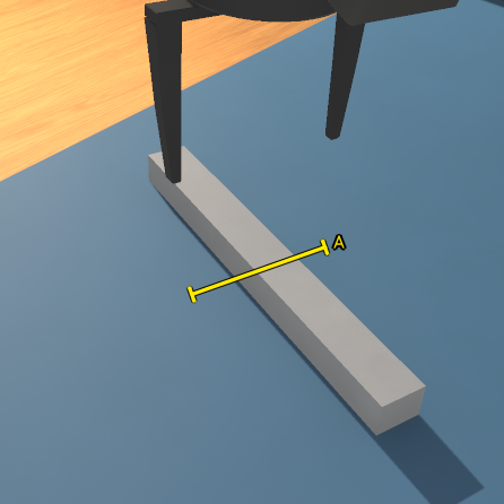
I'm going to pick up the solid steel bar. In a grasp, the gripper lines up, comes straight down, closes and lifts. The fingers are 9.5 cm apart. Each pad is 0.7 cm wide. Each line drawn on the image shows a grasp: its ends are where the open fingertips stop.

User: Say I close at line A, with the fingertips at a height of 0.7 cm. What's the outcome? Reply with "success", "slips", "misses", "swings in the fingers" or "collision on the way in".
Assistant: success
